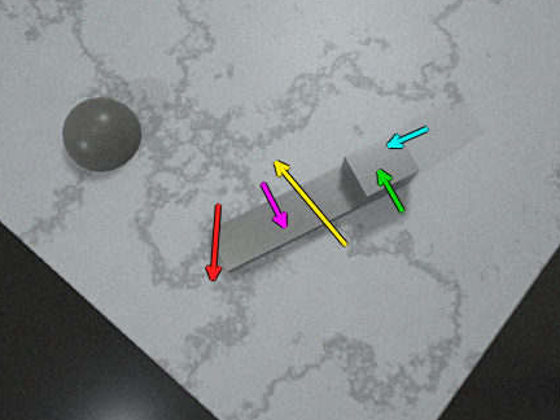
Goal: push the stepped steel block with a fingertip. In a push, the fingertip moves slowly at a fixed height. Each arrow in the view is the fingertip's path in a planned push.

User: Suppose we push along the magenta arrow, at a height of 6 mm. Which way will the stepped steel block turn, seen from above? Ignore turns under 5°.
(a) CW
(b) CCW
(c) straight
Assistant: b
